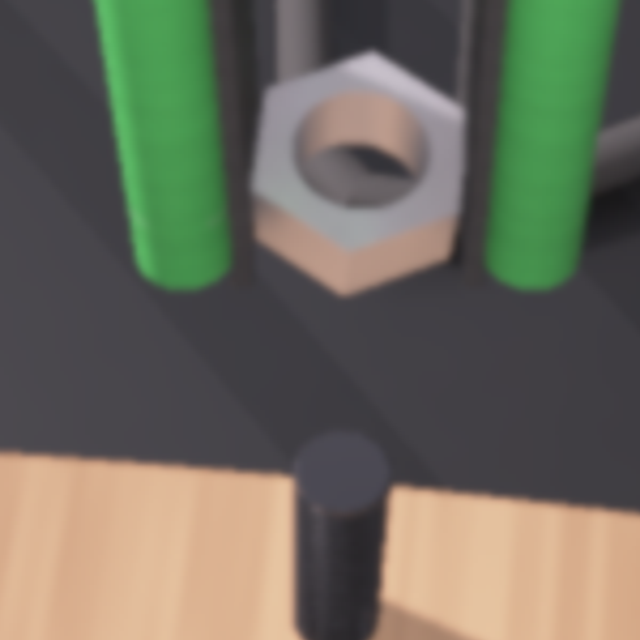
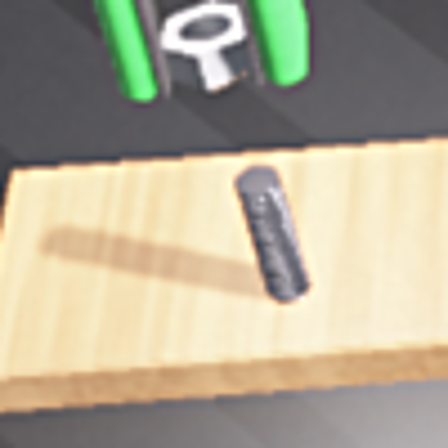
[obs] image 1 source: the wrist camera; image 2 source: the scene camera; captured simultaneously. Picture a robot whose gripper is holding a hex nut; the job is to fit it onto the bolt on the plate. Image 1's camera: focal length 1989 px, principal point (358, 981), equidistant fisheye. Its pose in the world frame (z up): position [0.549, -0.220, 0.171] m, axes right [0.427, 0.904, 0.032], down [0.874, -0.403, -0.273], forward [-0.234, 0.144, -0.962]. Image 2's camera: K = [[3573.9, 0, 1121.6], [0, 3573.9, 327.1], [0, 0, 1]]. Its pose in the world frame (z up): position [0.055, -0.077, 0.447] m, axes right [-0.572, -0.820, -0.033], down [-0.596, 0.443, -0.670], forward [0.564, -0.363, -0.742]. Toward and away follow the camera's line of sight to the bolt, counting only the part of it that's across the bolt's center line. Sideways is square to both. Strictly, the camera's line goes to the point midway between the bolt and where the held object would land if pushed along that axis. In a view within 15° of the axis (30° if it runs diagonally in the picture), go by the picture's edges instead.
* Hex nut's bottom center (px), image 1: (355, 198)
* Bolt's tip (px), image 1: (343, 471)
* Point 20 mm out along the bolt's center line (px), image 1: (350, 325)
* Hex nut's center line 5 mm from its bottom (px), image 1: (359, 163)
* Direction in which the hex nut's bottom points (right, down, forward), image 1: [-0.06, 0.09, 0.99]
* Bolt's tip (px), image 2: (256, 178)
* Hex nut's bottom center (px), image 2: (216, 64)
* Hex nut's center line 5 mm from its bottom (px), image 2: (208, 37)
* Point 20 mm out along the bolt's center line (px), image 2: (229, 90)
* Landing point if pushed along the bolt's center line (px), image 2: (256, 195)
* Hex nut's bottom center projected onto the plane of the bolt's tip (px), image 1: (343, 428)
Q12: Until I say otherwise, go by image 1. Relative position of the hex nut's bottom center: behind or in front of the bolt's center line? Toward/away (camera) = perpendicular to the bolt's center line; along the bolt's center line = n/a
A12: Behind
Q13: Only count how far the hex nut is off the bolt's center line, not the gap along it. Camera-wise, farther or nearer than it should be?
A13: Farther
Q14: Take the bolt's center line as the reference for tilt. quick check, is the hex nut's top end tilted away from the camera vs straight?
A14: no
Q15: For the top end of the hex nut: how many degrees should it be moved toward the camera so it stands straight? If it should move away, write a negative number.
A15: -10.6°
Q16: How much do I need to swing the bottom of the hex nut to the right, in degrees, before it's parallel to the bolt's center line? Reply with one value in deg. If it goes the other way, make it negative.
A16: 1.9
